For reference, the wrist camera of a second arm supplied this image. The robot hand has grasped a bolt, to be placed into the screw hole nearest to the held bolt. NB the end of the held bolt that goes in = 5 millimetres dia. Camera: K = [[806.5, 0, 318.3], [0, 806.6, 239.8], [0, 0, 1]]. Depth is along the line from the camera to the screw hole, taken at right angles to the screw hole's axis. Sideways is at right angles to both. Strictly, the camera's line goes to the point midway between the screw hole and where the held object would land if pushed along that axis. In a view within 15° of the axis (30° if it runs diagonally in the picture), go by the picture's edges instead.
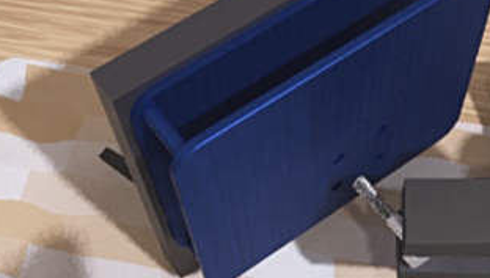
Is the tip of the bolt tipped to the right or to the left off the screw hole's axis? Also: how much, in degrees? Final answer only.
0°
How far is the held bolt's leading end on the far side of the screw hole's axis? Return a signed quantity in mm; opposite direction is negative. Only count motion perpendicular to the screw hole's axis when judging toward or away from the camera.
0
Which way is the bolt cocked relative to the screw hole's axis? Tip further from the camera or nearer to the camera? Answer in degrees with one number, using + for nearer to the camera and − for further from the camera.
0
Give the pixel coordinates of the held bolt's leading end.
[358, 181]
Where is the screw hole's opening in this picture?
[338, 159]
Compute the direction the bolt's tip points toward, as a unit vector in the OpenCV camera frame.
[-0.61, -0.72, 0.33]
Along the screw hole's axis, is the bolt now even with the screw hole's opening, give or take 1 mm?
no
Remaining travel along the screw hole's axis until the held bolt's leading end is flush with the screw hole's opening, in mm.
11 mm
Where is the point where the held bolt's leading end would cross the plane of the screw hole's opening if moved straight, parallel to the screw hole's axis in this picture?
[338, 159]
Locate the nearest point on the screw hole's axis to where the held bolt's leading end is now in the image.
[358, 181]
